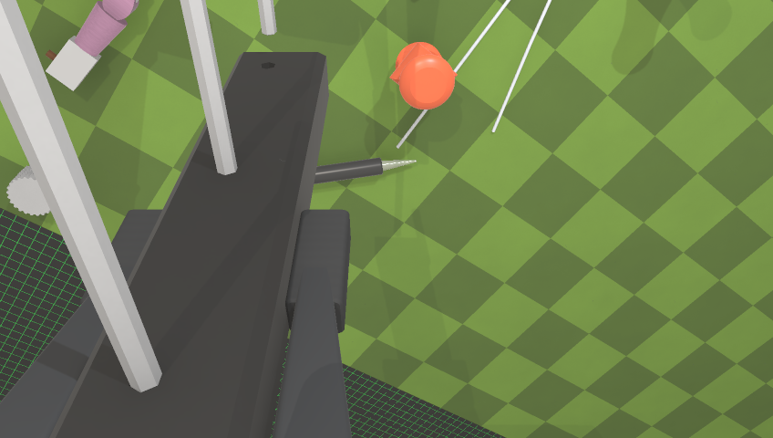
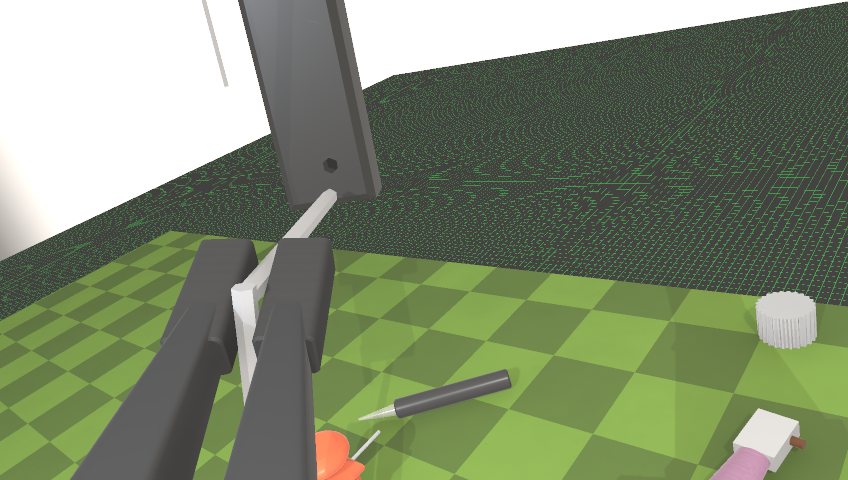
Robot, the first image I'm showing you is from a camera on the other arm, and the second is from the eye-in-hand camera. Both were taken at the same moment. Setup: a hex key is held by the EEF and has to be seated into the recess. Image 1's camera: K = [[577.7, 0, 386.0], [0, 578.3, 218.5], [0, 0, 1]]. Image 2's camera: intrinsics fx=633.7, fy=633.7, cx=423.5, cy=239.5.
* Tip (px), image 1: (269, 33)
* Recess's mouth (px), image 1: (267, 65)
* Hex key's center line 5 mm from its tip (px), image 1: (267, 16)
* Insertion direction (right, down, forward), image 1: [0.00, 0.78, 0.62]
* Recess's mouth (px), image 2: (330, 165)
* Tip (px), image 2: (330, 195)
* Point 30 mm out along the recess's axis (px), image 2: (306, 189)
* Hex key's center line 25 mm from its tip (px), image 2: (310, 219)
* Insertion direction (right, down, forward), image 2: [0.07, -0.31, 0.95]
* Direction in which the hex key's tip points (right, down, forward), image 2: [0.07, -0.31, 0.95]
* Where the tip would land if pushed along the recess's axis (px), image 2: (335, 190)
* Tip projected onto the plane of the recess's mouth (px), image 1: (272, 55)
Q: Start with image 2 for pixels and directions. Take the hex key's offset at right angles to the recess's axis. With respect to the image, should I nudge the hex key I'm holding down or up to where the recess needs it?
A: up
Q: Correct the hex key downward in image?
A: No
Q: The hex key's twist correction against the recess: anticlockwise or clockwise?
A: The twist correction is anticlockwise.
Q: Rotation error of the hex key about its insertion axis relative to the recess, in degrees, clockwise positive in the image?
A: +9.5
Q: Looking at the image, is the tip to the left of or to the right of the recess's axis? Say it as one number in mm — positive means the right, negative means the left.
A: 1.1
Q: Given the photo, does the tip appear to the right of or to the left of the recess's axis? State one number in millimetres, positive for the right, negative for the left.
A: 1.1
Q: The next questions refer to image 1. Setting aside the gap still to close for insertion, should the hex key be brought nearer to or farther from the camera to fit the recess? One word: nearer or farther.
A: nearer
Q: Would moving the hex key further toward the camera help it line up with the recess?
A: Yes
